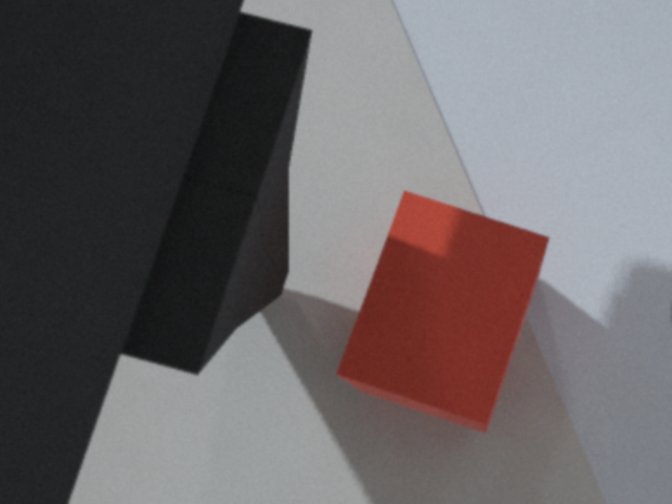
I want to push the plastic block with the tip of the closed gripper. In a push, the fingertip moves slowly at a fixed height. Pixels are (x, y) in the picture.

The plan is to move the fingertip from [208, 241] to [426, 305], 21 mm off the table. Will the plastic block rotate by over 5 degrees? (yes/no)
no
